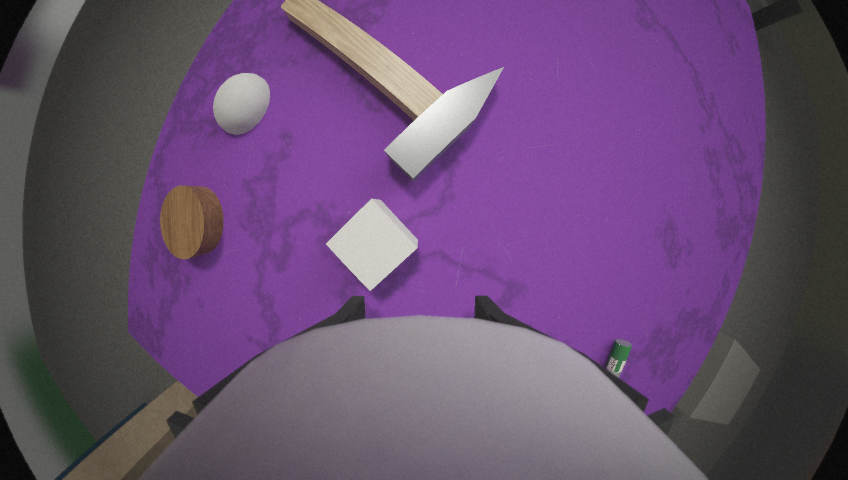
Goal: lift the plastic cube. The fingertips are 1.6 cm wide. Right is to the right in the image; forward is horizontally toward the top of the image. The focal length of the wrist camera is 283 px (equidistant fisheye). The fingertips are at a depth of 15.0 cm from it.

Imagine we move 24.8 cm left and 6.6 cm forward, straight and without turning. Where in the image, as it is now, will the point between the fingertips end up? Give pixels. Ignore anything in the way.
(123, 207)

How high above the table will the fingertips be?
5.3 cm

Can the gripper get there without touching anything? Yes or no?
Yes
